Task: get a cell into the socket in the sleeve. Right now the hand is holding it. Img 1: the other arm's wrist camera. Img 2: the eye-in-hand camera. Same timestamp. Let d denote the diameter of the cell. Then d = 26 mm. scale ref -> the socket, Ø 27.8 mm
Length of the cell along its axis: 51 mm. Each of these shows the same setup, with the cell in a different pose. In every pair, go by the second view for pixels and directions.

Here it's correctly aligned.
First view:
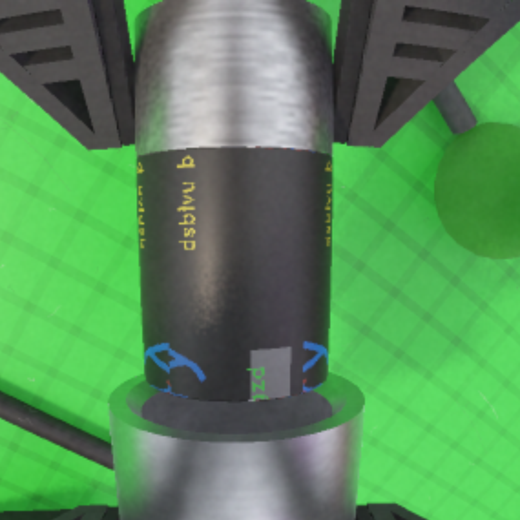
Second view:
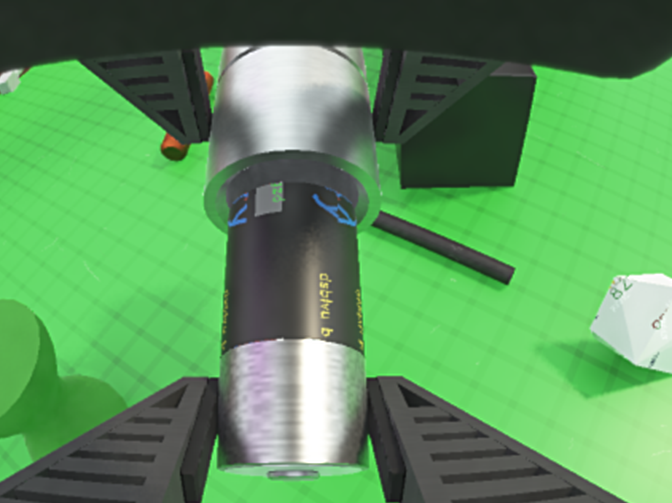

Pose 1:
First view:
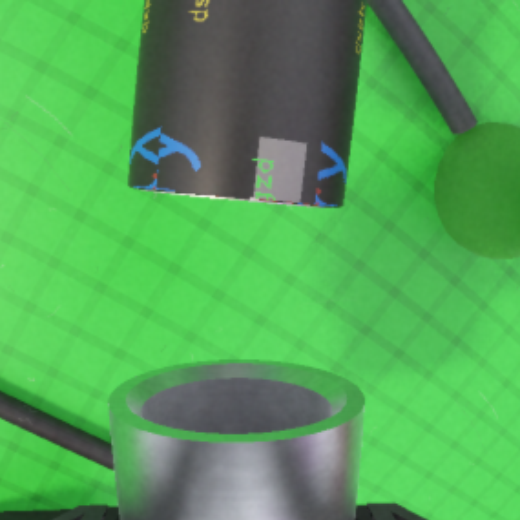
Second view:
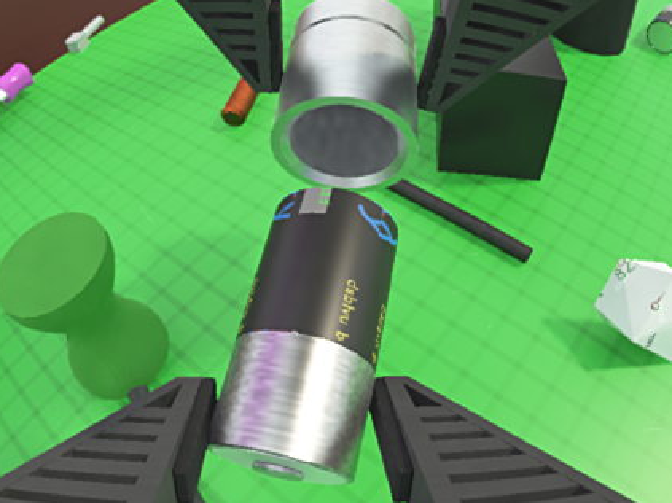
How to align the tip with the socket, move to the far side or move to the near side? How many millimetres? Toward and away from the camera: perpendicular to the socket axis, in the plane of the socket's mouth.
Far side, 7.6 mm
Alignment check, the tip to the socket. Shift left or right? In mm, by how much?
Left, 0.1 mm
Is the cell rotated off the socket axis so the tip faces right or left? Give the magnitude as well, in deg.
Right, 6°
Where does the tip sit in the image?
(336, 226)

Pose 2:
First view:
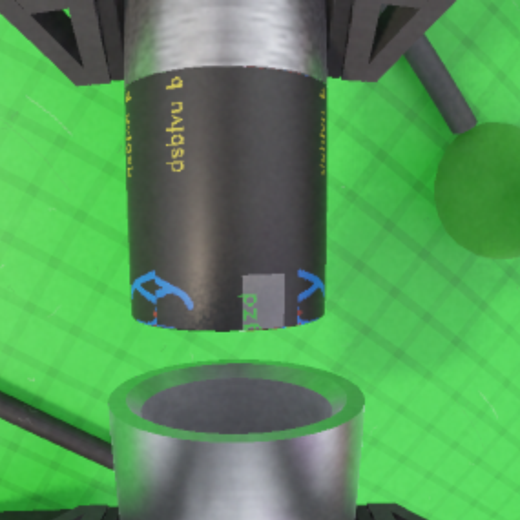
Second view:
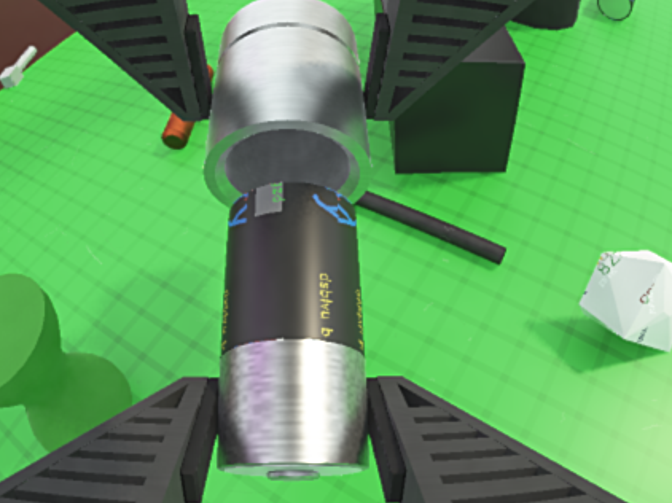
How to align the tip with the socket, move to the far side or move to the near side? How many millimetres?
Far side, 1.8 mm
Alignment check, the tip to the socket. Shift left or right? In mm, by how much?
Left, 1.0 mm
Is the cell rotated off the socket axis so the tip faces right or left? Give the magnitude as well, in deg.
0°
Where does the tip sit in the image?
(292, 218)

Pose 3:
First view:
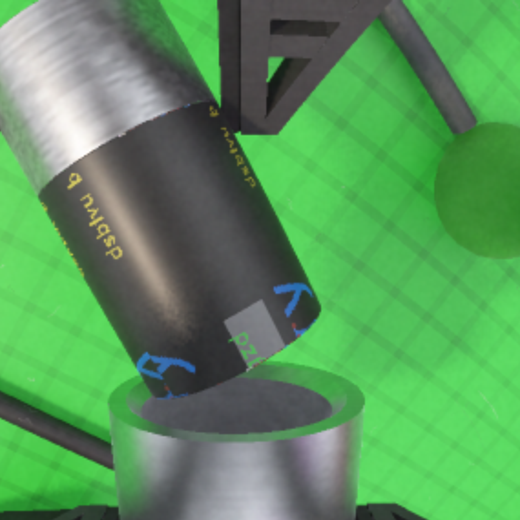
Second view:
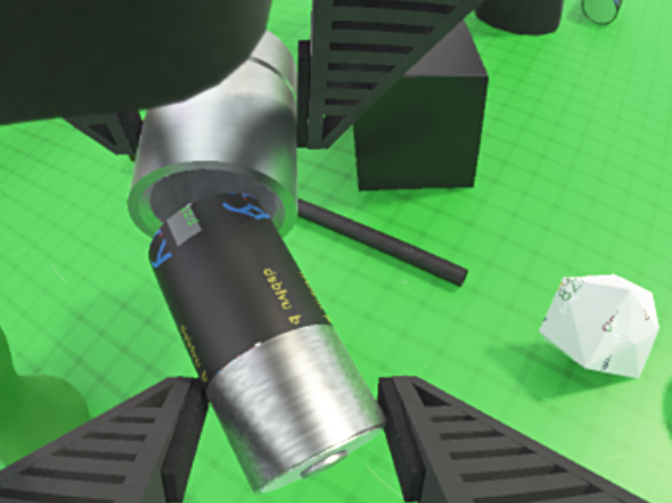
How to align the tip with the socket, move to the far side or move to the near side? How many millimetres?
Far side, 2.5 mm
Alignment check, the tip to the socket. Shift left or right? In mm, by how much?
Right, 0.4 mm
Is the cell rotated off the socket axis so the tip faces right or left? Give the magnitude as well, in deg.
Left, 26°
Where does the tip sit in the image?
(207, 236)

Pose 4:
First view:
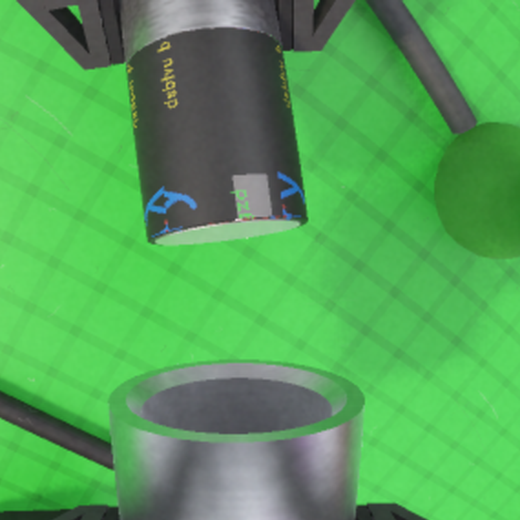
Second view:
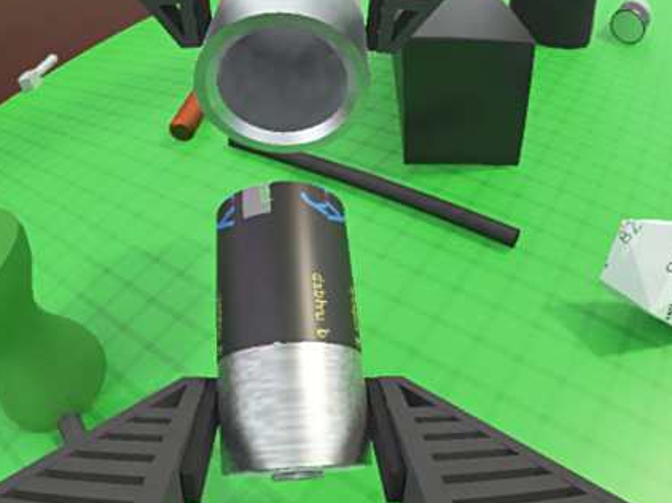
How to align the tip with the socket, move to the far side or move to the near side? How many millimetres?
Near side, 15.3 mm
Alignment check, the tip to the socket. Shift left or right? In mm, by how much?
Left, 2.5 mm
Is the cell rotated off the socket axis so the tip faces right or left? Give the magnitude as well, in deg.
Left, 8°
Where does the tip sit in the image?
(280, 216)

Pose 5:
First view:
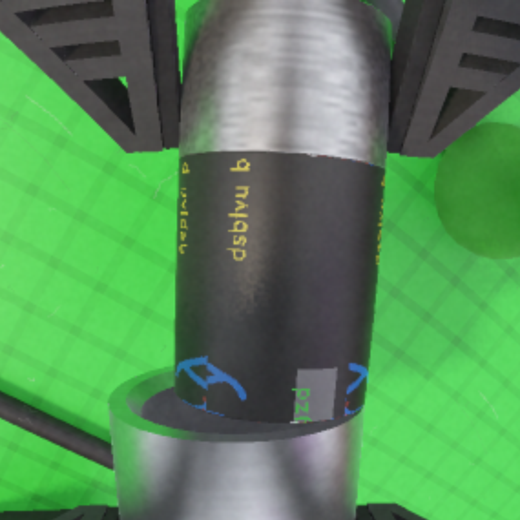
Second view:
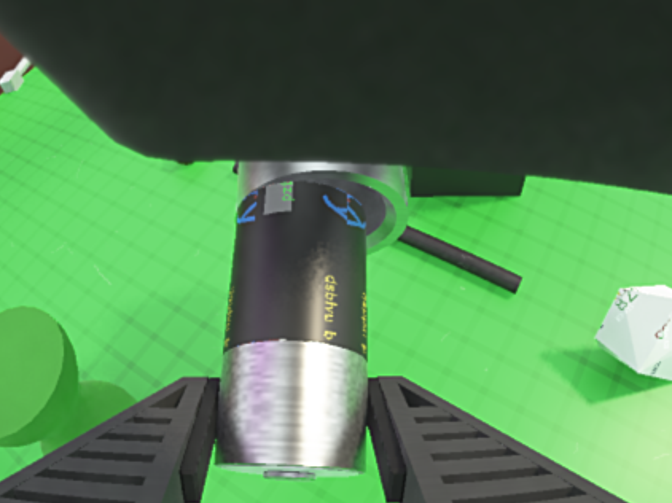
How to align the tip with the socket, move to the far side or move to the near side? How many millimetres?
Far side, 5.0 mm
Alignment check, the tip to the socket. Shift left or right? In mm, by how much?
Right, 4.2 mm
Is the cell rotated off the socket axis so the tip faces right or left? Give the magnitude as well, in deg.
Right, 3°
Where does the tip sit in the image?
(301, 217)
